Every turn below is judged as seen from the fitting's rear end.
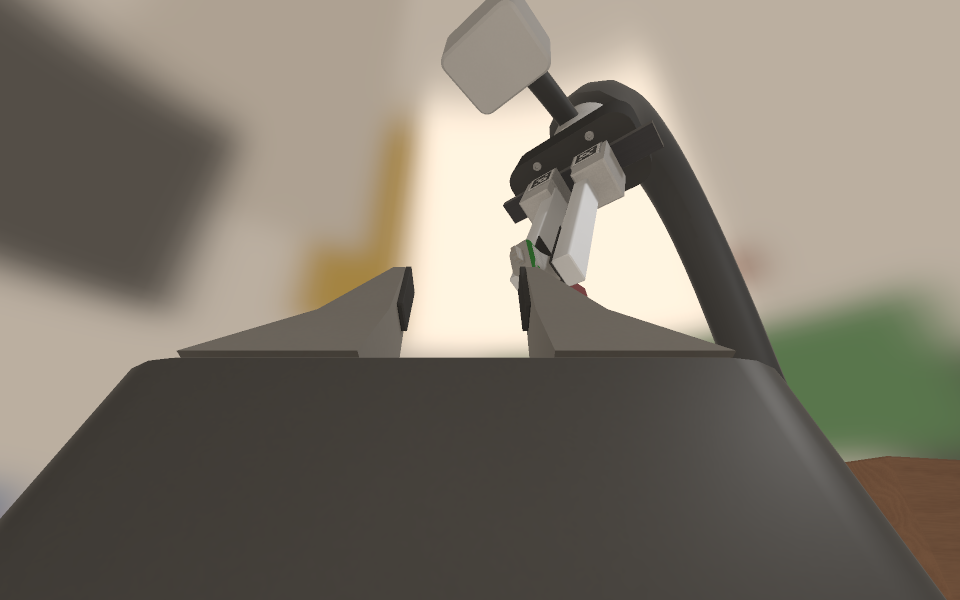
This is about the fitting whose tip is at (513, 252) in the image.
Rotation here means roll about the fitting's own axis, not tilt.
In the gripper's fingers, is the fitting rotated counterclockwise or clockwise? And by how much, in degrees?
clockwise, 7.0°
